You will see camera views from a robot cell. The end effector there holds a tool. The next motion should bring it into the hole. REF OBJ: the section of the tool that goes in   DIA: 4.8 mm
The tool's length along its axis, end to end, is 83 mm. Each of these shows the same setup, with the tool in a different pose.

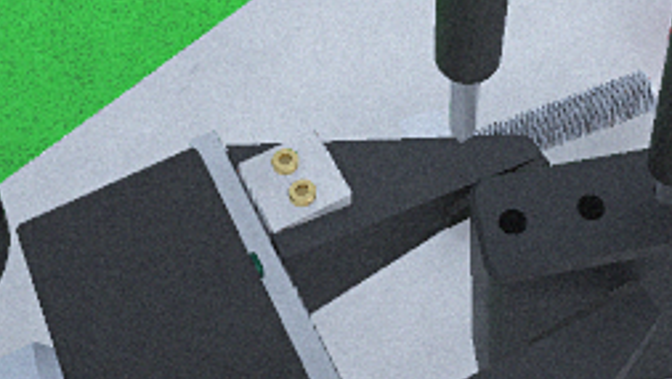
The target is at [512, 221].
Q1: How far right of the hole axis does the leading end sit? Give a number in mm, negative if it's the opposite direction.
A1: -9.6
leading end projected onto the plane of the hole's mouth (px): [462, 221]

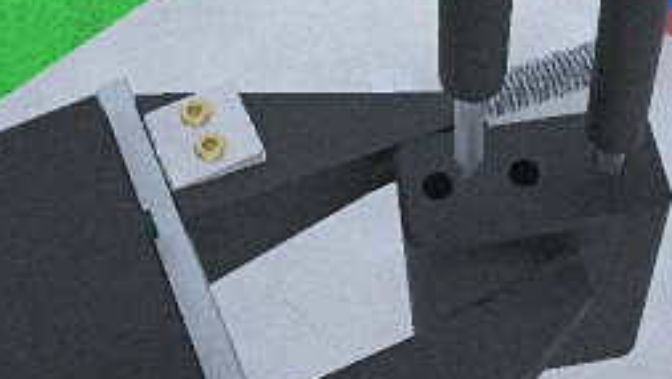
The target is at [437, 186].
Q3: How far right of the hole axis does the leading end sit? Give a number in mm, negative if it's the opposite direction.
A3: 5.3
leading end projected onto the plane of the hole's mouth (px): [468, 194]
